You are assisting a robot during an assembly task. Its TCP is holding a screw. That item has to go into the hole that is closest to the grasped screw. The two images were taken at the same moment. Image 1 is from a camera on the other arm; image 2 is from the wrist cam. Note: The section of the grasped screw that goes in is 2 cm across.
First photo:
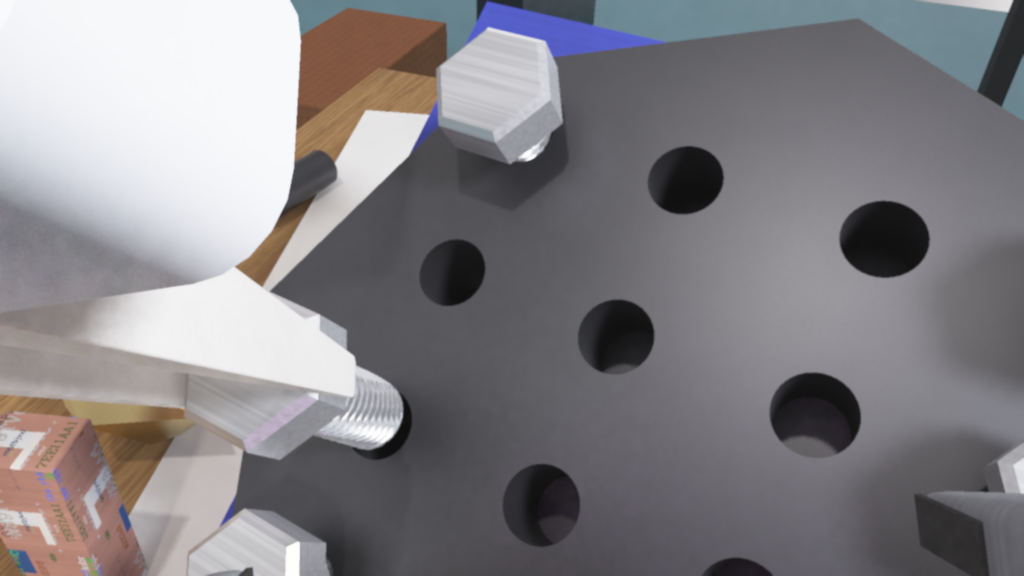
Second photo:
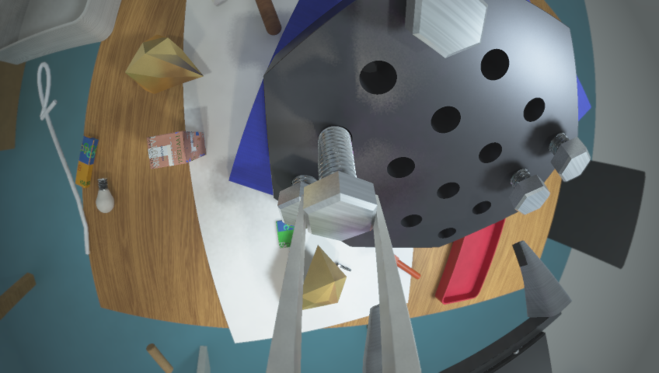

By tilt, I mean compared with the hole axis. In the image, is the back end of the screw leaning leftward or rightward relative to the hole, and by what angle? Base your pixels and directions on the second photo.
Rightward, 2°
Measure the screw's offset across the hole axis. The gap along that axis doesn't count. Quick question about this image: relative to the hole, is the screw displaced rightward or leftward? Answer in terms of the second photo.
It's displaced leftward.
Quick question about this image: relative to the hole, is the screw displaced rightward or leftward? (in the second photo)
It's displaced leftward.
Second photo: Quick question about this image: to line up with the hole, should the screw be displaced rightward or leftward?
It should be displaced rightward.
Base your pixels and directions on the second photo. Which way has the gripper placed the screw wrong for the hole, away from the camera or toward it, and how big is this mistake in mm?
Toward the camera, 2 mm.
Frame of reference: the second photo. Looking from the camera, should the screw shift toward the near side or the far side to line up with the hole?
Far side
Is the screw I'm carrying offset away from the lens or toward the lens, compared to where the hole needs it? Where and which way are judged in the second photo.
It's offset toward the lens.
